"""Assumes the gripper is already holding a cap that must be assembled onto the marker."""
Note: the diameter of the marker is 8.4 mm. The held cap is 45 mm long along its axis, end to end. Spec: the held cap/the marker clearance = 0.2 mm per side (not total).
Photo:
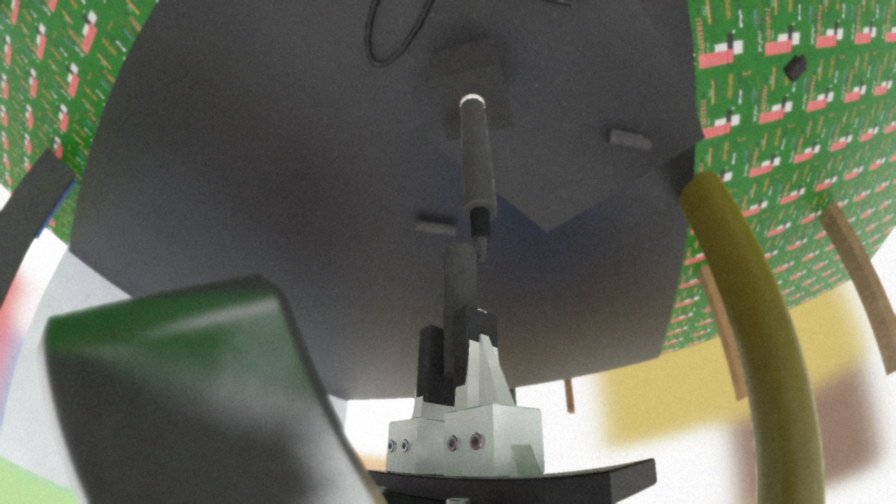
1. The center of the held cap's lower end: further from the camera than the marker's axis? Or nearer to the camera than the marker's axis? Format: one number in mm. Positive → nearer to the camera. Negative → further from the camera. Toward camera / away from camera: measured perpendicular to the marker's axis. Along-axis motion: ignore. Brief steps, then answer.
Leading end at [459, 250], marker at [482, 259]
Gap along the axis ≈ 0.4 mm
Pushed straight on, it lands at [459, 249]
Its miss has a component of 10.5 px nearer to the camera
Scale that way ≈ 1.61 px/mm
Offset = 10.5 / 1.61 = 6.5 mm
Answer: 6.5

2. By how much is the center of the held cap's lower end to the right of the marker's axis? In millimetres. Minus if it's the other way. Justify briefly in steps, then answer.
Leading end at [459, 250], marker at [482, 259]
Gap along the axis ≈ 0.4 mm
Pushed straight on, it lands at [459, 249]
Its miss has a component of 22.1 px to the left
Scale that way ≈ 2.72 px/mm
Offset = 22.1 / 2.72 = 8.1 mm
Answer: -8.1

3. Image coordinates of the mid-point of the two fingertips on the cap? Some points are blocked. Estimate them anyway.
[456, 323]

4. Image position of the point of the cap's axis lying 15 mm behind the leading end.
[460, 287]

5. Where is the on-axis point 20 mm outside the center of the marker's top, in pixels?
[484, 307]

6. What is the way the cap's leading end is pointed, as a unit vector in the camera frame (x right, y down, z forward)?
[-0.01, -0.82, 0.57]

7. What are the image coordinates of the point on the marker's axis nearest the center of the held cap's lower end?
[482, 260]

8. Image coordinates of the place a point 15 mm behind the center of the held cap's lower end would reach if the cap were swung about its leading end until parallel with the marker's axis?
[459, 286]
